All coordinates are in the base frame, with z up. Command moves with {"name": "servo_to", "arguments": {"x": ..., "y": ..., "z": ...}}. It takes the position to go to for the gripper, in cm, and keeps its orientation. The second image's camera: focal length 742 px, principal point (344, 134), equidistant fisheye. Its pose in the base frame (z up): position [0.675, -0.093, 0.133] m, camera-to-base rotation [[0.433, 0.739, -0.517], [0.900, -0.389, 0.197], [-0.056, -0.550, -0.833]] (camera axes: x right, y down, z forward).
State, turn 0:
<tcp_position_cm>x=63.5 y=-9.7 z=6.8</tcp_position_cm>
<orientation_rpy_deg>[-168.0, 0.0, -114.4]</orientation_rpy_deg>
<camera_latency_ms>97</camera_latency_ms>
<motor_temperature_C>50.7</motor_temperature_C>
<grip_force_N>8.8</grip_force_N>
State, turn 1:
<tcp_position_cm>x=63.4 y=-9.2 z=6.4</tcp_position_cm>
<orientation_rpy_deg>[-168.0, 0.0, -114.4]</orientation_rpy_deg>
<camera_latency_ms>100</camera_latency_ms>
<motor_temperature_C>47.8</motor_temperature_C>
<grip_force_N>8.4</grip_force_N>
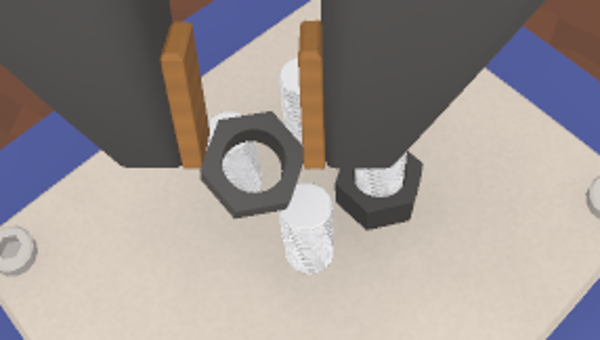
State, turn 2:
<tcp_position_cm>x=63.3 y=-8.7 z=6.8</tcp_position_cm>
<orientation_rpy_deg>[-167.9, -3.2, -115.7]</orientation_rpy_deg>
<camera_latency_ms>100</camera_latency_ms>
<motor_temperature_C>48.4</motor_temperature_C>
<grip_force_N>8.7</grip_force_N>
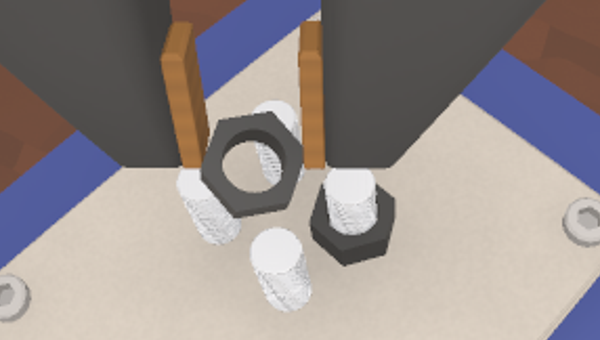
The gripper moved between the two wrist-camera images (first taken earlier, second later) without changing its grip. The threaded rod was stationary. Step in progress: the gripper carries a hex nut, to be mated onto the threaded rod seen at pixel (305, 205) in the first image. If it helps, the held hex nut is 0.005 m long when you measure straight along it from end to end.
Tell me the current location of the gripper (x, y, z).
x=63.3 y=-8.7 z=6.8

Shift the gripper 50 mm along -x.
{"name": "servo_to", "arguments": {"x": 58.3, "y": -8.7, "z": 6.8}}

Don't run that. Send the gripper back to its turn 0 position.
{"name": "servo_to", "arguments": {"x": 63.5, "y": -9.7, "z": 6.8}}
